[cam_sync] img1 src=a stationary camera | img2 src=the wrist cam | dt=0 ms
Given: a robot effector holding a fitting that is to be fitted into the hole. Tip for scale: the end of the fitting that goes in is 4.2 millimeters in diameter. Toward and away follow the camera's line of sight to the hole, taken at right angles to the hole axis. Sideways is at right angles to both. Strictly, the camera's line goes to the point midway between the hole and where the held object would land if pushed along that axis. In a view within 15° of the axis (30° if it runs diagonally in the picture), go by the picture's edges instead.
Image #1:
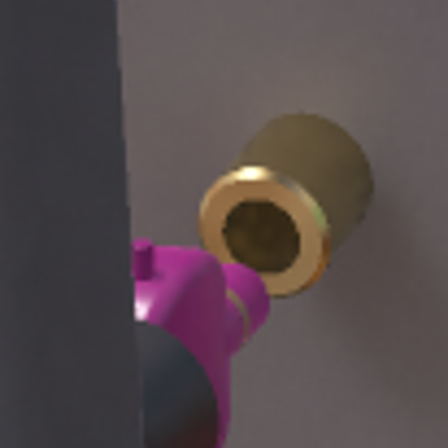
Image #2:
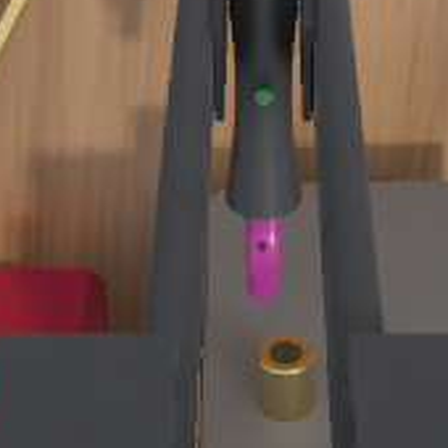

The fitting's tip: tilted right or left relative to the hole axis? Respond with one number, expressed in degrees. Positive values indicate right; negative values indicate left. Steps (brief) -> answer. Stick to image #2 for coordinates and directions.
Tip at (263, 290)
30 mm back along its center line: (263, 107)
If it were straight, that would be at (260, 97)
The difference has a component of 3.3 px right
At about 7.82 px/mm, that's 3.3 / 7.82 = 0.4 mm
Its back end leans asin(0.4 / 30) = 1° that way, so its tip points left
Answer: -1
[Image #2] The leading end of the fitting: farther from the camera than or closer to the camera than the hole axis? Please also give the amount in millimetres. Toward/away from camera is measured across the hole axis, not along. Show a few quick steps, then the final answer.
Image #2: tip at (263, 290), hole at (285, 352)
Image #1: tip at (235, 297), hole at (261, 237)
Let g be the gap along the axis, d the offset away from image #2's camera, and s the offset to the right in image #2
s ≈ -2.9 mm
In image #2 it looks 8.2 mm out along the axis: 0.77 g + 0.64 d + 0.01 s = 8.2
In image #1 it looks 0.9 mm across the axis (right is positive): 0.62 d - 0.78 s = 0.9
Solving: g = 12.5 mm, d = -2.2 mm
Answer: 2.2 mm closer
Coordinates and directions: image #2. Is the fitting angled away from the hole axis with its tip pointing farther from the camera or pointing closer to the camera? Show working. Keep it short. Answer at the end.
If it were straight, the fitting would be seen about 53° from end-on
It's seen about 48° from end-on
Its back end leans 53 - 48 = 5° closer to the camera, so its tip points farther from the camera
Answer: farther
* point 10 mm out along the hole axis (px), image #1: (204, 311)
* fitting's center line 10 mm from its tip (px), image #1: (170, 364)
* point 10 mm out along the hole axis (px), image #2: (284, 294)
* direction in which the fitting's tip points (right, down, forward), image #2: [0.00, 0.90, 0.44]
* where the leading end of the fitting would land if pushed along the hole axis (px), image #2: (264, 363)
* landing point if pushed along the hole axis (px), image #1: (306, 205)
